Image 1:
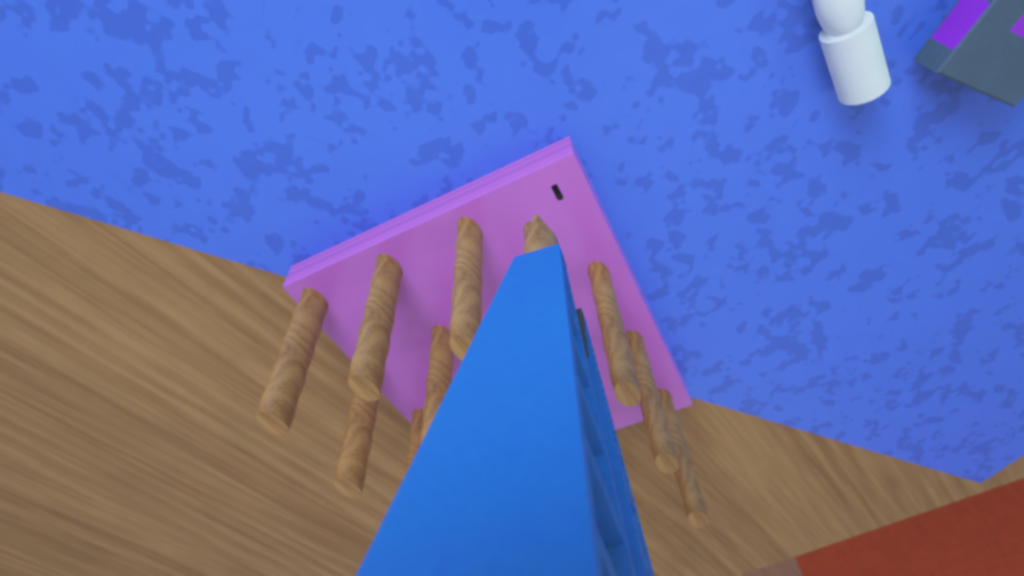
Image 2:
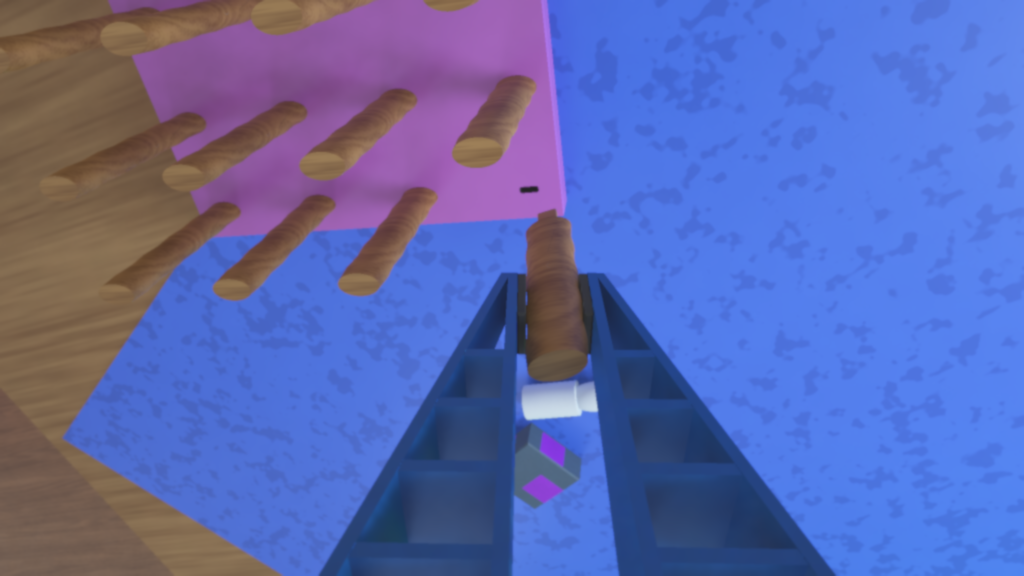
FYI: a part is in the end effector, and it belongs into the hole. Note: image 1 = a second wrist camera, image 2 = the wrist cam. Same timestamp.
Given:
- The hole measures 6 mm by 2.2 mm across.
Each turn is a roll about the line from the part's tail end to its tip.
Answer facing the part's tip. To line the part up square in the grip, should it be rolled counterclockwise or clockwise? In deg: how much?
Counterclockwise, 19°

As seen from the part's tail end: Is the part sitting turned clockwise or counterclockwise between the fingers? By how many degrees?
Counterclockwise, 19°

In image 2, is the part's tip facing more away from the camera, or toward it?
Away
